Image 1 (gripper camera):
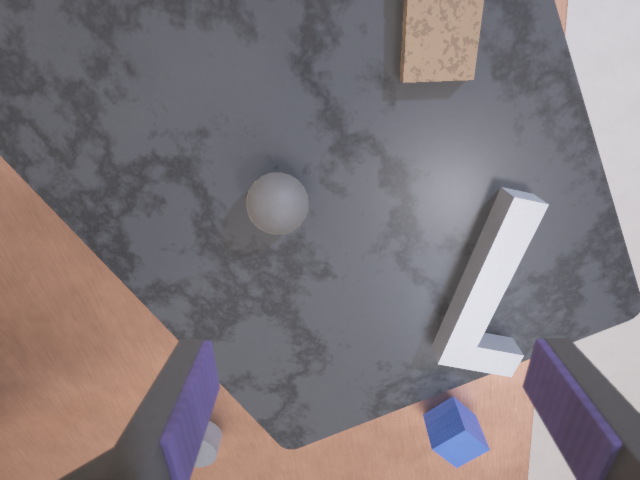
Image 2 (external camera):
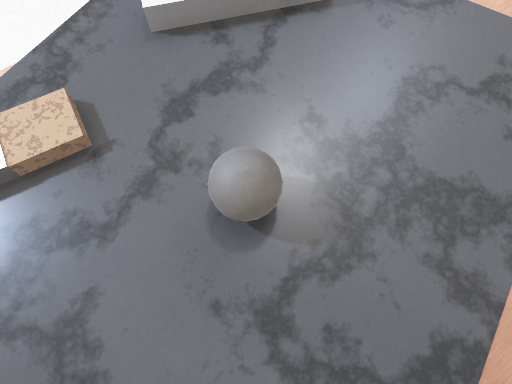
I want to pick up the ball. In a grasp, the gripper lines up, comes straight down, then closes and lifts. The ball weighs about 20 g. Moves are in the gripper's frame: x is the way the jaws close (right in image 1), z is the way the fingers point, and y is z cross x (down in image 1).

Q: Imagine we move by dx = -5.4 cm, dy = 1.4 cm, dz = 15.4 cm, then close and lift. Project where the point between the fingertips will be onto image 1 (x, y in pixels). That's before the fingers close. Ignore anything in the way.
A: [262, 207]

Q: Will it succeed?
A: Yes.

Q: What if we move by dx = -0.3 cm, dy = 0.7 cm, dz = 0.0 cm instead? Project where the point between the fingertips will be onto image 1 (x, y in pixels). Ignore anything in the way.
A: [359, 382]

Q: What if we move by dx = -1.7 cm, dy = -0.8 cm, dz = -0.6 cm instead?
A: [304, 357]
